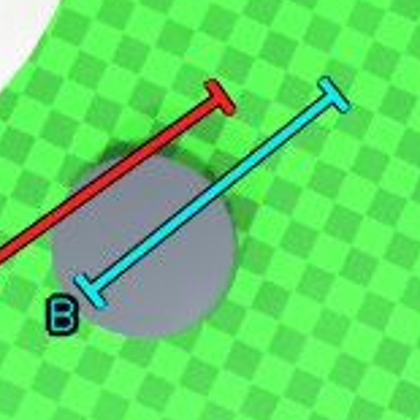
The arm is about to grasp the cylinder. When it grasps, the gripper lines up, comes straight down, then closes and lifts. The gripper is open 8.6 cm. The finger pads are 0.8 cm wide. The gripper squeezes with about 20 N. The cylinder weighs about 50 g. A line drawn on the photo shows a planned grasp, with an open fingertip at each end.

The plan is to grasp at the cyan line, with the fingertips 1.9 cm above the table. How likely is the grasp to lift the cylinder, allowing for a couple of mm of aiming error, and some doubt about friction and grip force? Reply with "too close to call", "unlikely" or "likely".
unlikely
